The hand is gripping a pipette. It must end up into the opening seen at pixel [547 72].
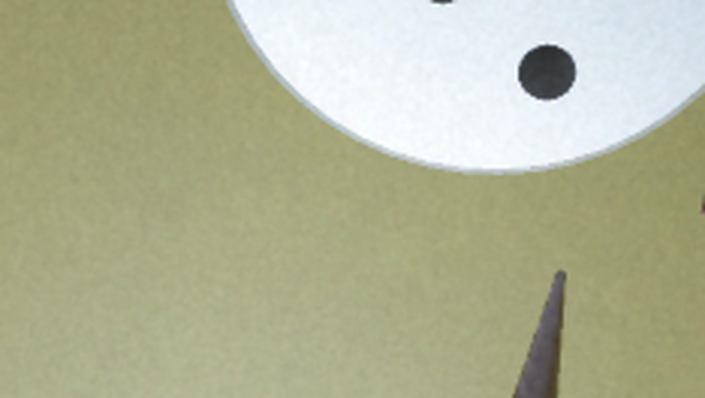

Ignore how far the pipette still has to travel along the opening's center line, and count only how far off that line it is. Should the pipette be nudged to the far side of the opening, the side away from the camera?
No
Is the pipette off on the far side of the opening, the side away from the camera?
Yes
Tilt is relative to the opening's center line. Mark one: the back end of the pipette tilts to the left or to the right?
left
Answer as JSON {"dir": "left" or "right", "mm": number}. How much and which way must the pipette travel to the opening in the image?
{"dir": "right", "mm": 2}
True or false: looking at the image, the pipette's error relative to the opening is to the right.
False
